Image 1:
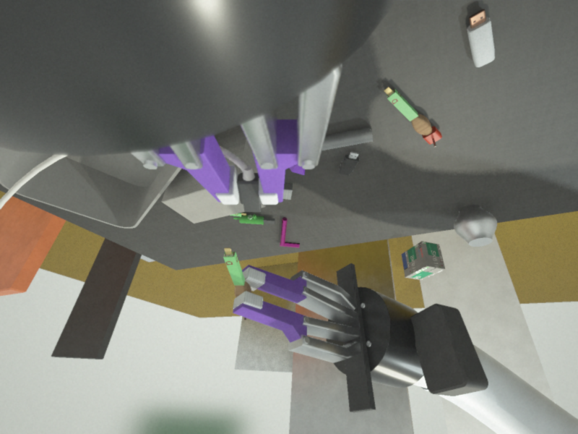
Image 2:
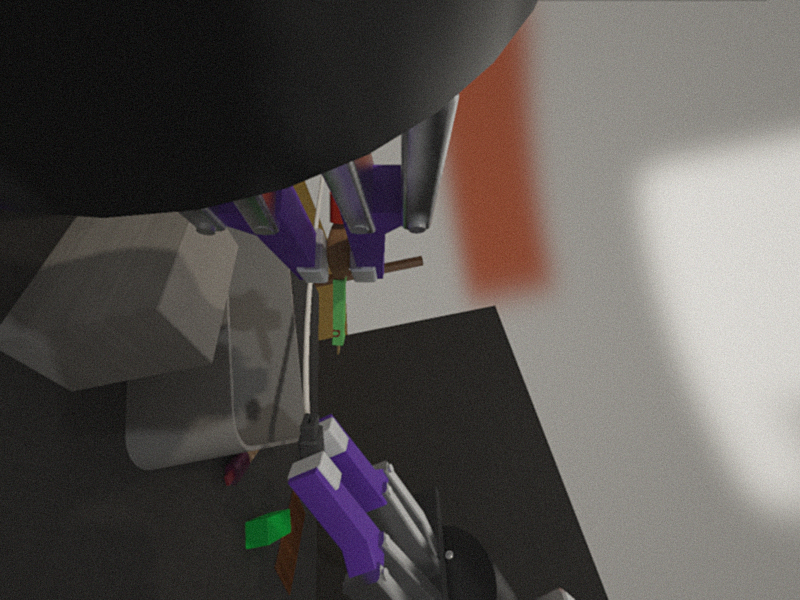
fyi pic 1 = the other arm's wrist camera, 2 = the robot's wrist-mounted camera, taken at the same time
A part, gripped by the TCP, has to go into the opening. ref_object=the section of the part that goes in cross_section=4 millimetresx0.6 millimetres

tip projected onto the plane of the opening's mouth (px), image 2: [340, 395]
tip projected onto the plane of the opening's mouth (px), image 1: [220, 222]
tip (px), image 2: [338, 351]

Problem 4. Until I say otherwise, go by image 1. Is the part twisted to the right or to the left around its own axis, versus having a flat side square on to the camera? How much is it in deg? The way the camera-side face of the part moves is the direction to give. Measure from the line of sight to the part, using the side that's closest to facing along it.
Can't tell exactly from this view: probably between 43° left and 7° right. I'd look again from closer, or from another side.

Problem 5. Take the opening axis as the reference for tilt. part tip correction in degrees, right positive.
4

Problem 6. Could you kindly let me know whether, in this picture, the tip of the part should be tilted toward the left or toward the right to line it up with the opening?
The tip should be tilted toward the right.

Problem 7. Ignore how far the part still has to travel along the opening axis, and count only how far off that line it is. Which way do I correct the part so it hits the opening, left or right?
right

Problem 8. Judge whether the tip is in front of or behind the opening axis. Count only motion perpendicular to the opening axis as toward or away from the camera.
in front

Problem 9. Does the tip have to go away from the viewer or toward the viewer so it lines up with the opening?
away

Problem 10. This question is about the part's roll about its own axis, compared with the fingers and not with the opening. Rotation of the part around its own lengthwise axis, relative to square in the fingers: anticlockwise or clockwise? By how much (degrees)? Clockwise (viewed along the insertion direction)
Unclear from this view: probably between 16° clockwise and 16° anticlockwise. A closer look or another angle would help.
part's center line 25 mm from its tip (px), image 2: [339, 304]

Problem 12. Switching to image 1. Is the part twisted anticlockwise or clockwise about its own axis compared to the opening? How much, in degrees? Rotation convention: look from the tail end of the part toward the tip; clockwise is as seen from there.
Hard to tell from this view: probably between 8° clockwise and 24° anticlockwise. I'd look again from closer, or from another side.
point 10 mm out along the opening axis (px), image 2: [307, 401]
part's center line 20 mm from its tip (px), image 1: [234, 267]

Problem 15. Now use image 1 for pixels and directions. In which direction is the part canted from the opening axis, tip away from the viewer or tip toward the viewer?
away

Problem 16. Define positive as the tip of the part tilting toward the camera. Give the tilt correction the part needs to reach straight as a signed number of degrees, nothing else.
6
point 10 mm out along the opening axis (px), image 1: [254, 220]
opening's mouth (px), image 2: [309, 419]
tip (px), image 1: [227, 248]
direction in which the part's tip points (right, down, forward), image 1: [-0.09, -0.74, -0.67]
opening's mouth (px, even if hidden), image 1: [253, 208]
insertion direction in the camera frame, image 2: [-0.02, 0.92, 0.39]
